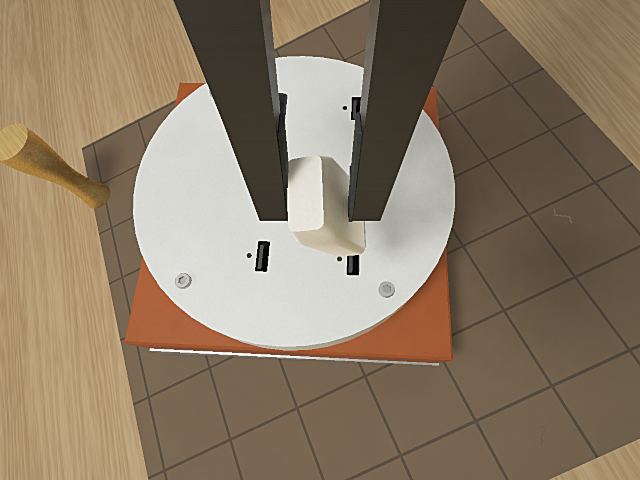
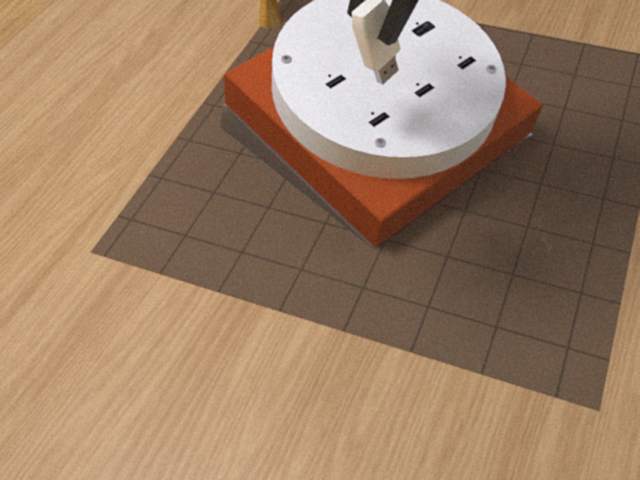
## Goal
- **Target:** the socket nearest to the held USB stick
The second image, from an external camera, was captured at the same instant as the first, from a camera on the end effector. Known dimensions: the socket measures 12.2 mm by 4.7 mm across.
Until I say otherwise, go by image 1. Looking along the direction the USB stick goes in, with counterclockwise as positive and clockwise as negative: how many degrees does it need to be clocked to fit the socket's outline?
-3°
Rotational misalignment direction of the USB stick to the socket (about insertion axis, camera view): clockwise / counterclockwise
counterclockwise
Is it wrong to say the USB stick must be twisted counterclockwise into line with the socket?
Yes
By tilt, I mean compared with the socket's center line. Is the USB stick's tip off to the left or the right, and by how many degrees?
The right, 16°
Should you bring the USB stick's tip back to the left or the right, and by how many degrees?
The left, 16°
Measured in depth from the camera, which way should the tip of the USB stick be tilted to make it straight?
Toward the camera
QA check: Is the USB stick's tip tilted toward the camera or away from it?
The tip is tilted 14° away from the camera.
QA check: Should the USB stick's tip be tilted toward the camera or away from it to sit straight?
The tip should be tilted 14° toward the camera.
